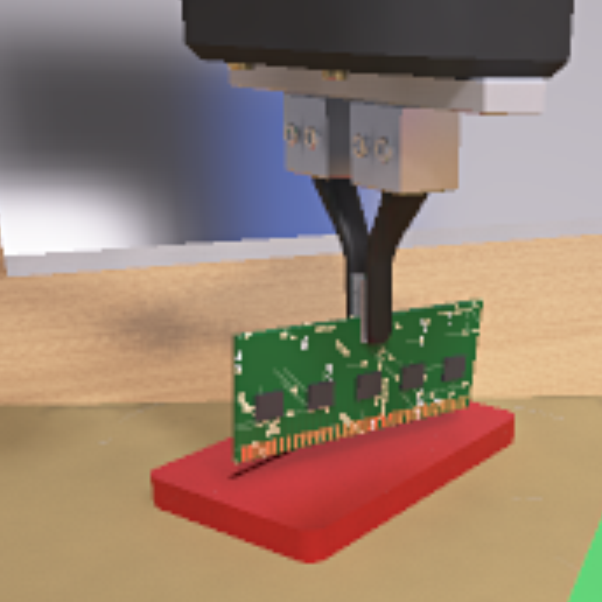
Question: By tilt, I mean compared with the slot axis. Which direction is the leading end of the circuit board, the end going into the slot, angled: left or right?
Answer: left

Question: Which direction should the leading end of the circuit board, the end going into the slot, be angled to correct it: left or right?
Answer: right

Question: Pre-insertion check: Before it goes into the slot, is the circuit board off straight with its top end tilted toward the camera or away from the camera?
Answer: Its top end is tilted 3° toward the camera.

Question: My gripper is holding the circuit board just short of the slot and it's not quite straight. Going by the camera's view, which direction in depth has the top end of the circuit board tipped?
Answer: Toward the camera

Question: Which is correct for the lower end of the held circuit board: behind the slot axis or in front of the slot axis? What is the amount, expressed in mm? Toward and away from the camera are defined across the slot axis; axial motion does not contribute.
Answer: Can't tell exactly from this view: somewhere between 19 mm in front and 8 mm in front. A closer look or another angle would help.

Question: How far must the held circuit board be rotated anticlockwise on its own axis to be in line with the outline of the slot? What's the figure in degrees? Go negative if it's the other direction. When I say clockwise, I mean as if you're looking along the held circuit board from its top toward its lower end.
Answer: 16

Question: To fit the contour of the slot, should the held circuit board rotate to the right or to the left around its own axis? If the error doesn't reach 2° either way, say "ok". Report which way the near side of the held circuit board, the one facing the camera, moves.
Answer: Right

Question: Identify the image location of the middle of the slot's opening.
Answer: (327, 433)

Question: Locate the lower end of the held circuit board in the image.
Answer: (361, 432)

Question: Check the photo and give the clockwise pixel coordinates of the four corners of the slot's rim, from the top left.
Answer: (230, 475), (400, 397), (405, 398), (236, 477)

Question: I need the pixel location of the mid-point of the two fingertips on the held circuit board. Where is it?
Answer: (368, 339)

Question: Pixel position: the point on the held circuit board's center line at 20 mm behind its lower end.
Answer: (367, 357)

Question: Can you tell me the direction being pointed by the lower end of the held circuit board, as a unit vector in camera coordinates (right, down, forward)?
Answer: [-0.12, 0.88, 0.46]

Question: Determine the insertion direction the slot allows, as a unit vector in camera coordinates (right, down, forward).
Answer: [-0.04, 0.90, 0.43]

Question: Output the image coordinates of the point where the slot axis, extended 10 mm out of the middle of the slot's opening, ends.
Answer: (326, 398)

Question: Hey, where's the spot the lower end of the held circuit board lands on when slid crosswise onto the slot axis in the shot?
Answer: (326, 408)

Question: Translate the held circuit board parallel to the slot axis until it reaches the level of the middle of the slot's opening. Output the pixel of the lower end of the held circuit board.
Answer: (361, 457)
